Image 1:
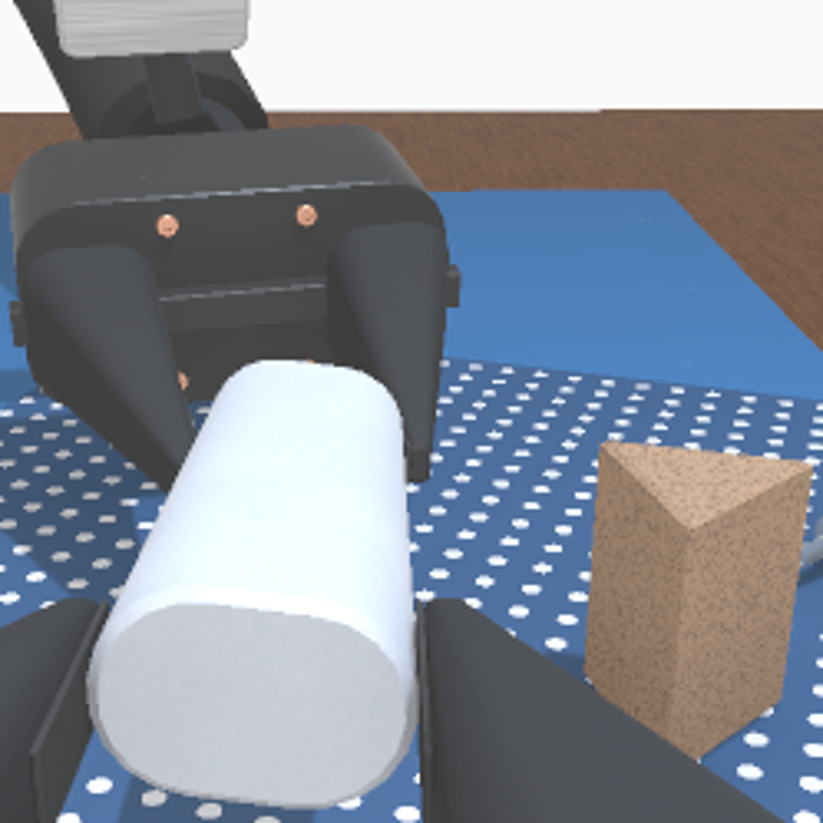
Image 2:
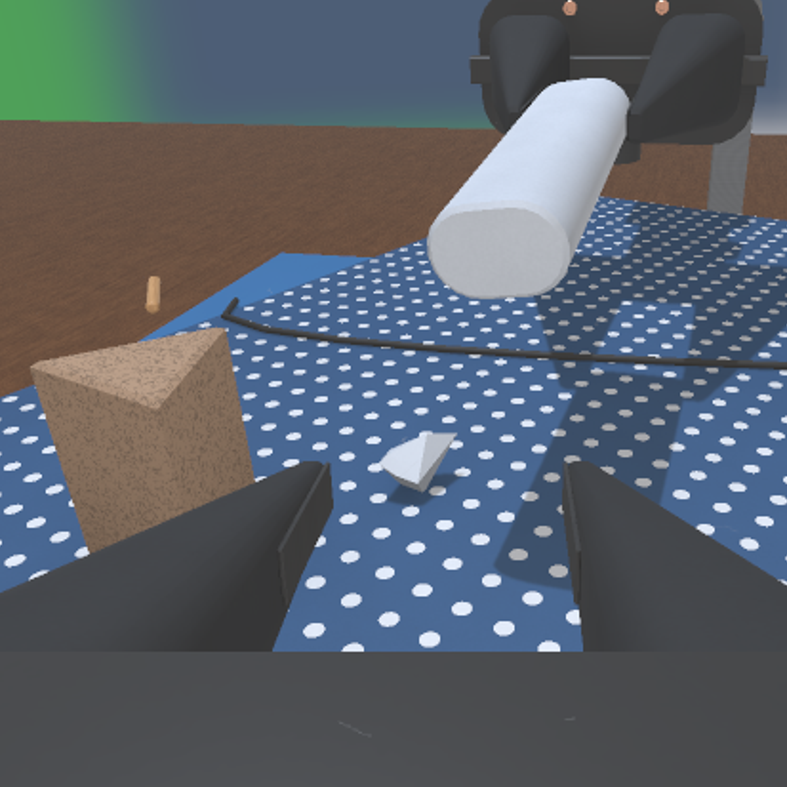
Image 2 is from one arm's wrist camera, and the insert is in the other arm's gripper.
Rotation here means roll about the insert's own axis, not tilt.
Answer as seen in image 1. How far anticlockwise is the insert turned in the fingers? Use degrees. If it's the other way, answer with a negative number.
-8
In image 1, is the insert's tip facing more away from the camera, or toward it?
away
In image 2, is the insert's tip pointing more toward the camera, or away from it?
toward
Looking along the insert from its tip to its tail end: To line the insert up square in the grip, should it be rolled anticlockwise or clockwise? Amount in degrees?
8° clockwise
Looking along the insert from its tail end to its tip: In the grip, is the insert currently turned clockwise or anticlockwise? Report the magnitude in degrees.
8° clockwise
